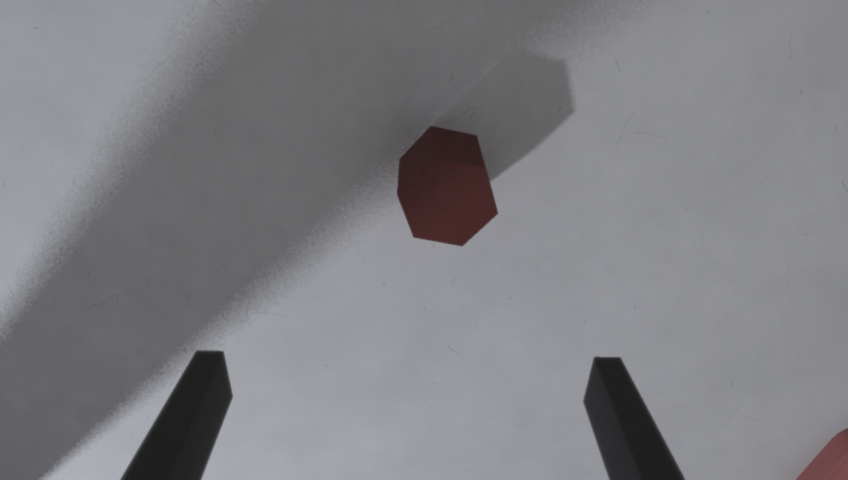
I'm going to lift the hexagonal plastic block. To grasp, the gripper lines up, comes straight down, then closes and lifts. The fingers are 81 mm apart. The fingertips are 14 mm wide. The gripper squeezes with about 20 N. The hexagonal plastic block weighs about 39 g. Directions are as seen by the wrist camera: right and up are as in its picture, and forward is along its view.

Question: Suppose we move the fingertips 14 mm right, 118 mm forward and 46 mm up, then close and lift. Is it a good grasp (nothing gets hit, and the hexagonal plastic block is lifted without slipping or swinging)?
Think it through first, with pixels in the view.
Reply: Open fingertips: [355, 203] and [540, 207]
Their height above the table: 22 mm
Way in: clear.
The fingers overlap it by 15 mm from their tips.
Width at the pads: 39 mm
Once gripped, the pads press on it about 10° from head-on.
Weight: about 39 g
Center of mass: [446, 184], 8 mm horizontally from the middle of where it's gripped
The pads can hold that.
Answer: Yes

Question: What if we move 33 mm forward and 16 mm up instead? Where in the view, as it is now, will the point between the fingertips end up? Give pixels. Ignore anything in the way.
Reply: [412, 292]

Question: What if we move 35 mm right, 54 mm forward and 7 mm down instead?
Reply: [523, 358]

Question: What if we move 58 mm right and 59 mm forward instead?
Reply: [589, 333]

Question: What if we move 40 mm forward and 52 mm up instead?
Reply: [413, 168]

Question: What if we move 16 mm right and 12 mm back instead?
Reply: [486, 392]

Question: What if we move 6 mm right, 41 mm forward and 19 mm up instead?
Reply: [433, 279]

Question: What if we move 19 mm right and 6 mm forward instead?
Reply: [490, 371]
